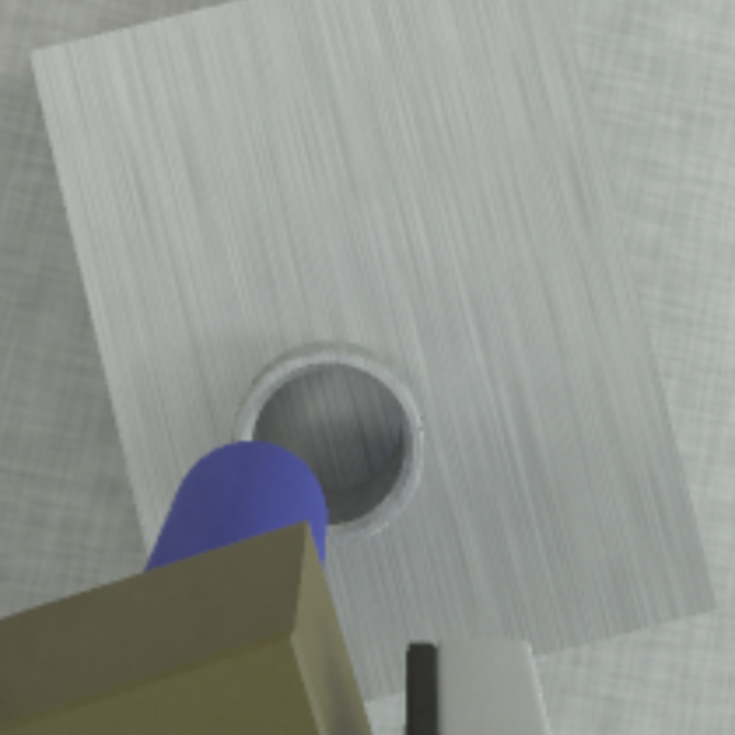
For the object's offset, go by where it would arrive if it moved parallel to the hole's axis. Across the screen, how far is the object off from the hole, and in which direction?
10 mm to the left
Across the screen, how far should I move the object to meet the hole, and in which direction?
10 mm to the right
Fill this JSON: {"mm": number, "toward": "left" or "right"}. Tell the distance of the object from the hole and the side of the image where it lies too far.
{"mm": 10, "toward": "left"}
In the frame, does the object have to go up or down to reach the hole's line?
It has to go up in the frame.
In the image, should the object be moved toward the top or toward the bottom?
Top
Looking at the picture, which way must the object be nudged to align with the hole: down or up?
Up
